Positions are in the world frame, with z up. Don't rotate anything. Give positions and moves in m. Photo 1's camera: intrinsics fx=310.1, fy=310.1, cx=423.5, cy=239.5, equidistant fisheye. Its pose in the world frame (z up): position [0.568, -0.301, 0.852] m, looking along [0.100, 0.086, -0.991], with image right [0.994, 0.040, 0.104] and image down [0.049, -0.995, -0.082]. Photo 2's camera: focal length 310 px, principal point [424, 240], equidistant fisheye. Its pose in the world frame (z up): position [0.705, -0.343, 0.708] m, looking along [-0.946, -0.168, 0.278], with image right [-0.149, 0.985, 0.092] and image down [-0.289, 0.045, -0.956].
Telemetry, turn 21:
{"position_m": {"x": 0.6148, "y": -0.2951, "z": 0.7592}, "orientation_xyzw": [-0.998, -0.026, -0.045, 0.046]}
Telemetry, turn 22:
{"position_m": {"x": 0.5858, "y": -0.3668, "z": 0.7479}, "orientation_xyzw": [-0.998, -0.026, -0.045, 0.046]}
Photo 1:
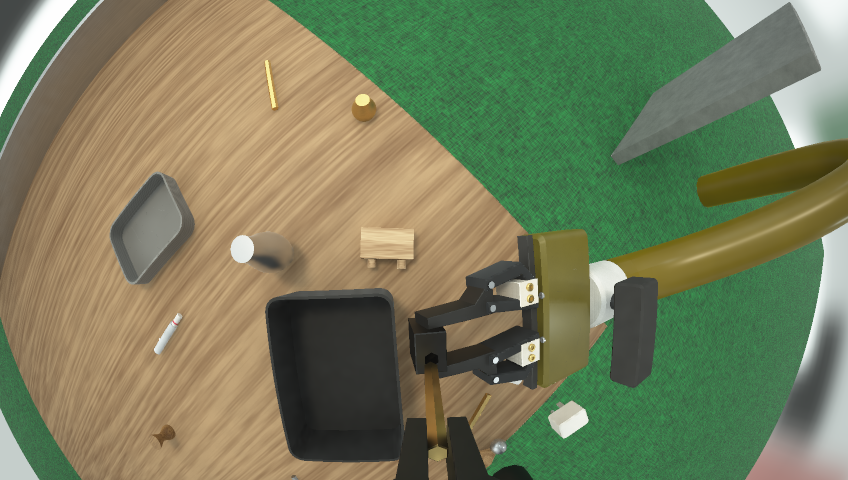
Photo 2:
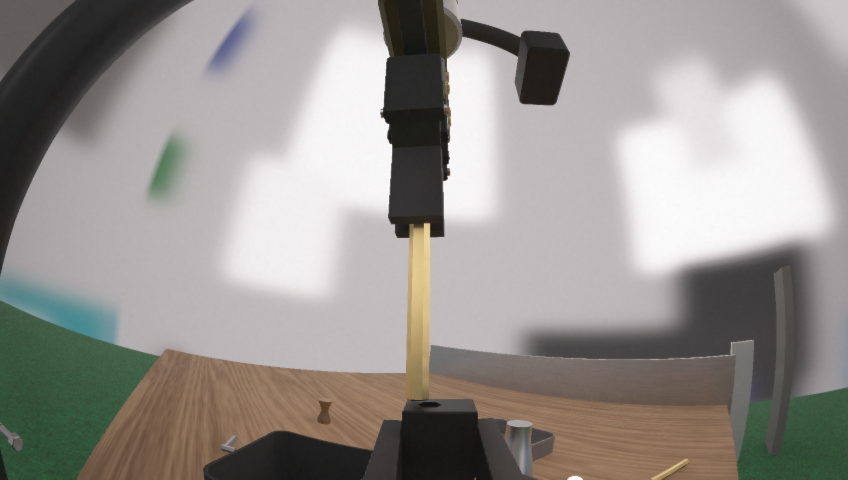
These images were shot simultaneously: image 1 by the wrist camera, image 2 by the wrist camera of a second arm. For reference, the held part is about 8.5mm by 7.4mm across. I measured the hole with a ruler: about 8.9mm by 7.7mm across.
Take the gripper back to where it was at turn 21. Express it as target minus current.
{"x": 0.0290, "y": 0.0717, "z": 0.0113}
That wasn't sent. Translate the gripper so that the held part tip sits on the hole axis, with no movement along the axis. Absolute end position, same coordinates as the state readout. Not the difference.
{"x": 0.5863, "y": -0.3621, "z": 0.7482}
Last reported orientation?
[-0.998, -0.026, -0.045, 0.046]
